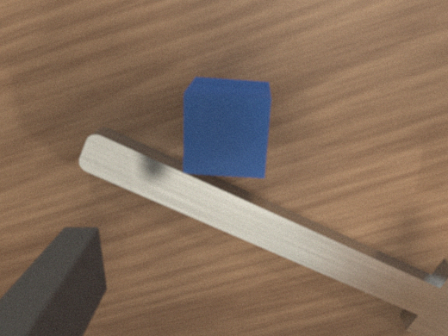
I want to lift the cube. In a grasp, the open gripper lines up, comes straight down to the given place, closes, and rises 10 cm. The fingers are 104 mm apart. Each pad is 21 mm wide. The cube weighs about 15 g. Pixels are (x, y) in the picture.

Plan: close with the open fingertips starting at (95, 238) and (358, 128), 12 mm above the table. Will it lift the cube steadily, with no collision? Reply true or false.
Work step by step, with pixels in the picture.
Way in: clear.
The fingers overlap it by 14 mm from their tips.
They meet a corner or a slope.
That's too steep for friction to hold.
Answer: false
